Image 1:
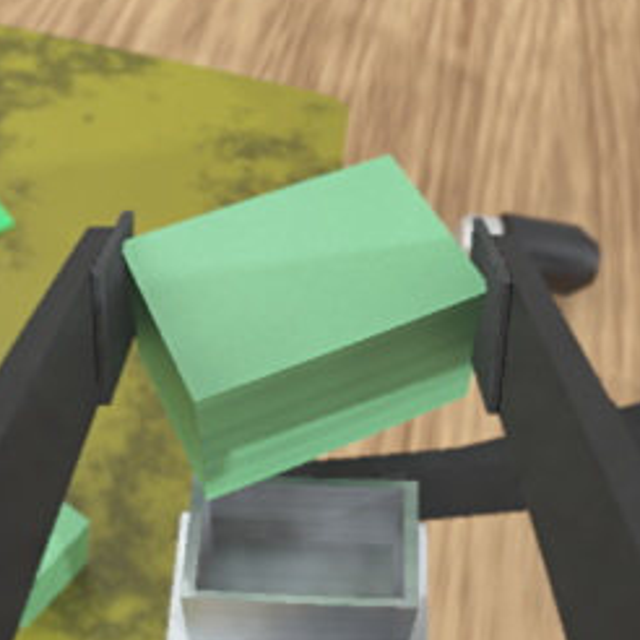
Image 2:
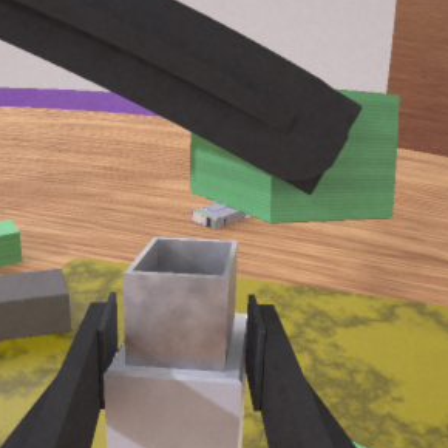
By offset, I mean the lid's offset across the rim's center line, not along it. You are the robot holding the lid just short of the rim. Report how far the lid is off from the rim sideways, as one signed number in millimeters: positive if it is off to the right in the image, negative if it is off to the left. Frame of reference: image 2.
+17.0 mm
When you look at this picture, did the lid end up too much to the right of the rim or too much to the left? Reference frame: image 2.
right
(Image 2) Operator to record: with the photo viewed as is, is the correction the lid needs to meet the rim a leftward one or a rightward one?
Leftward
